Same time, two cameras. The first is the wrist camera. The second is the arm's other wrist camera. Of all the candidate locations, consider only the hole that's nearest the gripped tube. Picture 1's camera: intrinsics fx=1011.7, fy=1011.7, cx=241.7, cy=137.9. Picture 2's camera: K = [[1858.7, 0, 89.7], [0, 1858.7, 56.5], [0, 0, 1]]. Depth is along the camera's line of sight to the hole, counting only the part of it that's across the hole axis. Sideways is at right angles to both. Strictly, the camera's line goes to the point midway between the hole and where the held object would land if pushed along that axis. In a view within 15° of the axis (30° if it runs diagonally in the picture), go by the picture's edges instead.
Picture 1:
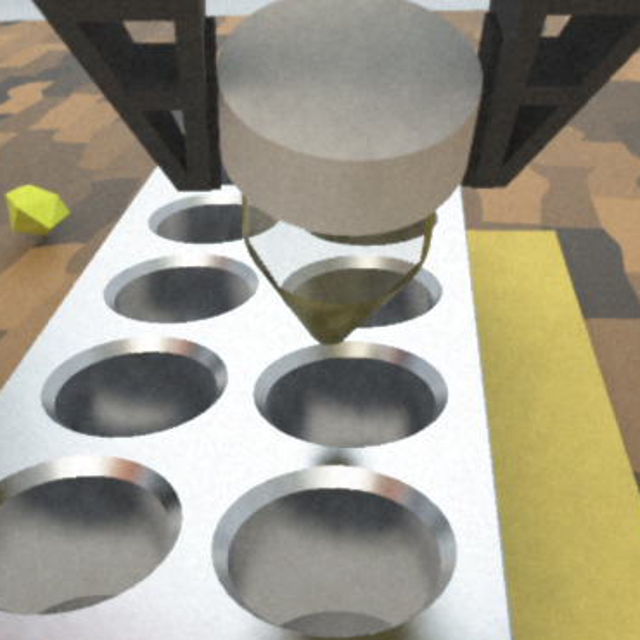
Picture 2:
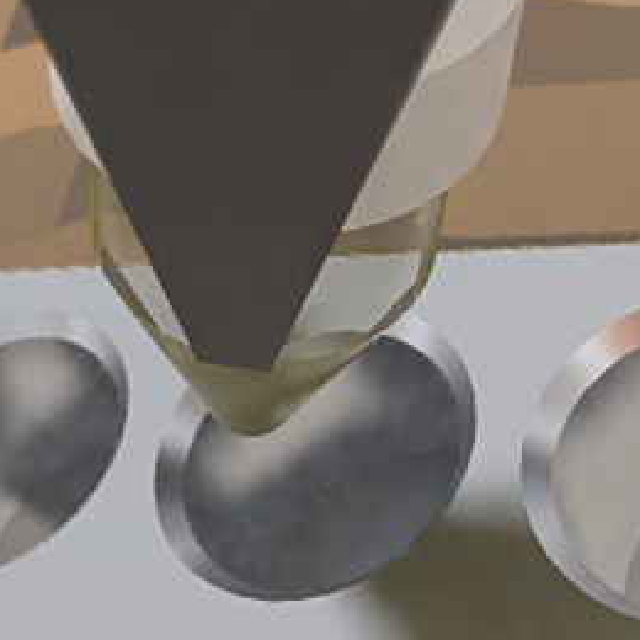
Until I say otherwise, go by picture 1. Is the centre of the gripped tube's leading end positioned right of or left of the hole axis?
Left
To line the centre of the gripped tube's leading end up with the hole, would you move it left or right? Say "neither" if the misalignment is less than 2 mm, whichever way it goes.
Right
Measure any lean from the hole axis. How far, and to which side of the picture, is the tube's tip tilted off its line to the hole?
4° to the left
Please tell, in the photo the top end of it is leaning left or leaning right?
right
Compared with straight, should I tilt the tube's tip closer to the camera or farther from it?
Closer to the camera.
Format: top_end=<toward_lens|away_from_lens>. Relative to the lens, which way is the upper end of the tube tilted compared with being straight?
top_end=toward_lens
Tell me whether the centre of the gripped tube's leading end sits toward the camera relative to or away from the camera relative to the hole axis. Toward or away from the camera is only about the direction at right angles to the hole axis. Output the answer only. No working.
Away
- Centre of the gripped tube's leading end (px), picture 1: [328, 327]
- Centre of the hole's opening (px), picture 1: [349, 389]
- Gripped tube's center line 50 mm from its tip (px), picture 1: [347, 87]
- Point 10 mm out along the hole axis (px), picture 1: [347, 333]
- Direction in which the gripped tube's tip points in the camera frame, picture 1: [0.01, 0.72, 0.69]
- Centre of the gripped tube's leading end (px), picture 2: [249, 404]
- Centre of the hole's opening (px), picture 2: [309, 442]
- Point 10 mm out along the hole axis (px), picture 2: [265, 380]
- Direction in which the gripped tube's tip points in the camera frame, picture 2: [0.01, 0.72, 0.69]
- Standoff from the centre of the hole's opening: 10.8 mm
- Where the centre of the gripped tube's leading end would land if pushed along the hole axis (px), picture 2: [297, 471]
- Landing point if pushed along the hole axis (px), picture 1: [331, 387]
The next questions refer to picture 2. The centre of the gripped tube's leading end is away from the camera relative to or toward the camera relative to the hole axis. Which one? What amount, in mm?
Toward, 1.8 mm
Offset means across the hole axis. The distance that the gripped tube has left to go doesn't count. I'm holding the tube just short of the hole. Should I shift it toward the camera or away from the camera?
I should shift it away from the camera.
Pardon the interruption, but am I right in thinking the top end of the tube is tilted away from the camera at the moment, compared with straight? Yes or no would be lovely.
No
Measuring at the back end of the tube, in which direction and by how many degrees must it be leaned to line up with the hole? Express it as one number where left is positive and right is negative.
+23°
